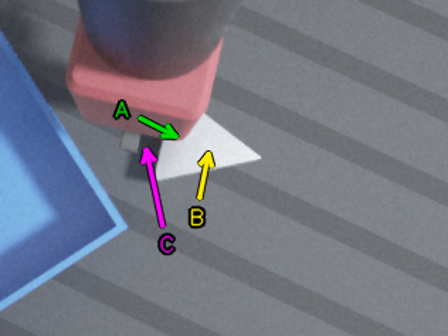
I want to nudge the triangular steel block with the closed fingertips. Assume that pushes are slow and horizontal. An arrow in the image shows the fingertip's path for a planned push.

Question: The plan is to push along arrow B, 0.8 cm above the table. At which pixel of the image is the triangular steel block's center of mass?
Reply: (194, 145)

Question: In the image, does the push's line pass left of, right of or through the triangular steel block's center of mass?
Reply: Right of it

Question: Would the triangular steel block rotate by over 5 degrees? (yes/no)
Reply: yes
